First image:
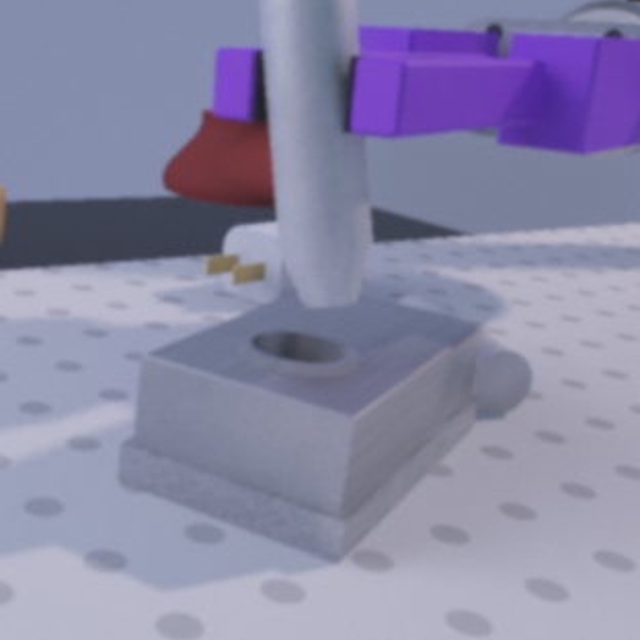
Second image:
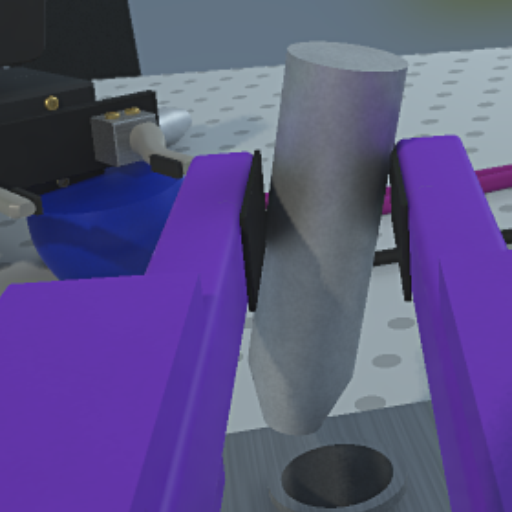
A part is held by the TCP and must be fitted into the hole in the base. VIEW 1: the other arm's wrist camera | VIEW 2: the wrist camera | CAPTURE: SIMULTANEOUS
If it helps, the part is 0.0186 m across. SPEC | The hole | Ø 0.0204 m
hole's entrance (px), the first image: [298, 346]
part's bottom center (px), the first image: [330, 303]
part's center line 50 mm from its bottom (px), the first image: [310, 51]
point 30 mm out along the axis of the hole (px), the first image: [318, 206]
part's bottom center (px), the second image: [292, 419]
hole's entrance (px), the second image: [336, 474]
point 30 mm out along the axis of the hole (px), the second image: [318, 326]
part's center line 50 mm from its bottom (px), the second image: [333, 150]
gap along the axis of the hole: 11.5 mm
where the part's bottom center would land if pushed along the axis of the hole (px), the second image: [300, 473]
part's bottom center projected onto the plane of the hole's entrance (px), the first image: [322, 356]

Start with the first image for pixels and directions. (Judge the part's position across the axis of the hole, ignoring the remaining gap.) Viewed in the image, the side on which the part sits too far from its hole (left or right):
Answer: Right

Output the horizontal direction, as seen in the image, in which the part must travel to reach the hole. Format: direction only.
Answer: left

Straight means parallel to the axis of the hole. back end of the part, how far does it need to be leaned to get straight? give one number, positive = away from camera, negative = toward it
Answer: -8°

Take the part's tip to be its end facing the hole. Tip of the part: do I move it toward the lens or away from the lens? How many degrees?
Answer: Away from the lens, 8°

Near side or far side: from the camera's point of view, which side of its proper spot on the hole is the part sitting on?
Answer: Near side

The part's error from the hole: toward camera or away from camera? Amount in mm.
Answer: Toward camera, 4.6 mm.

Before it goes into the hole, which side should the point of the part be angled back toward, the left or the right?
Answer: It should be angled back toward the left.

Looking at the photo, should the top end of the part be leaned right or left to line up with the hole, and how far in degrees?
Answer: Right, 12°
